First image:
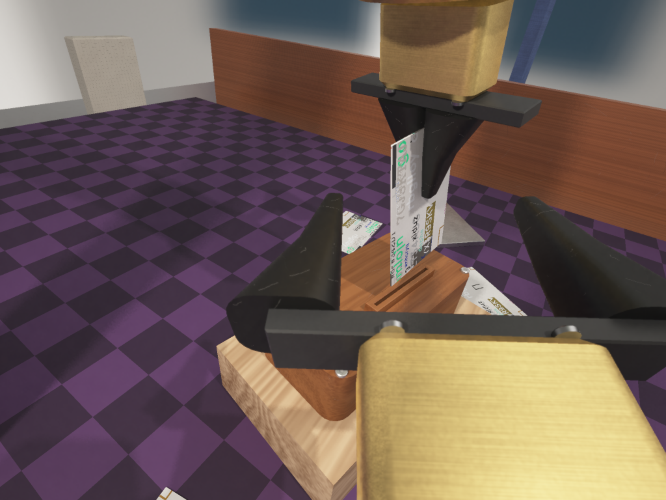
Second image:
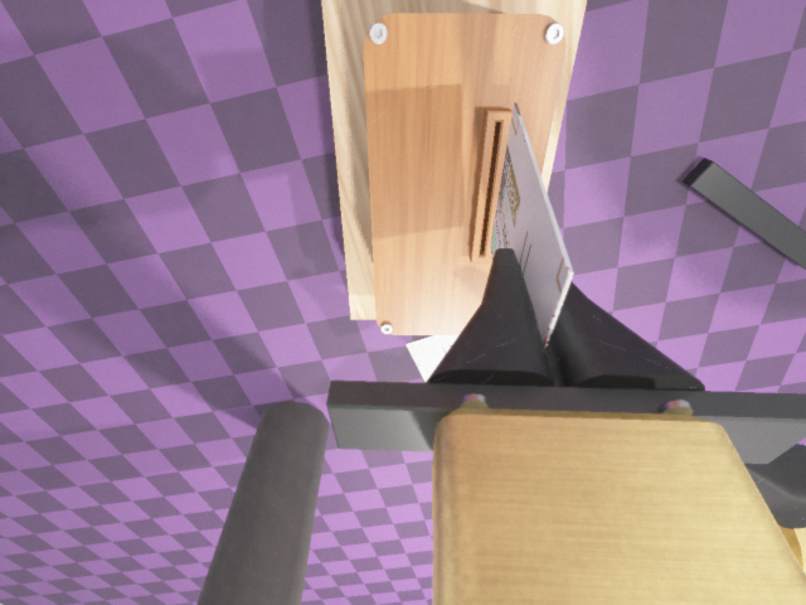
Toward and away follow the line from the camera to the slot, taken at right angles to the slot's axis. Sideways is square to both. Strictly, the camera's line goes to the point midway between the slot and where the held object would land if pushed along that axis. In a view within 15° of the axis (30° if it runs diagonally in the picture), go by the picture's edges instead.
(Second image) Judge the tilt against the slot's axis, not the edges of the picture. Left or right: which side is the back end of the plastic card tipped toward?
Left

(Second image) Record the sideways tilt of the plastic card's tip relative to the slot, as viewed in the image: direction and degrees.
Right, 10°

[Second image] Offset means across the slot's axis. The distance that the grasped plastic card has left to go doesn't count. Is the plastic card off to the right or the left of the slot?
It's off to the right.

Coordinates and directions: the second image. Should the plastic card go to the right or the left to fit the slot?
It should go to the left.

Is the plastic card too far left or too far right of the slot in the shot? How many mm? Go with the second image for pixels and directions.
Right, 6 mm

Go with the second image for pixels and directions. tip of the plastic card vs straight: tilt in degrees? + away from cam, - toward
-4°

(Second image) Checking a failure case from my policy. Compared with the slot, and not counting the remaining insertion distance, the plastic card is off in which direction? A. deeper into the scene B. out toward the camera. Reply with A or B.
B
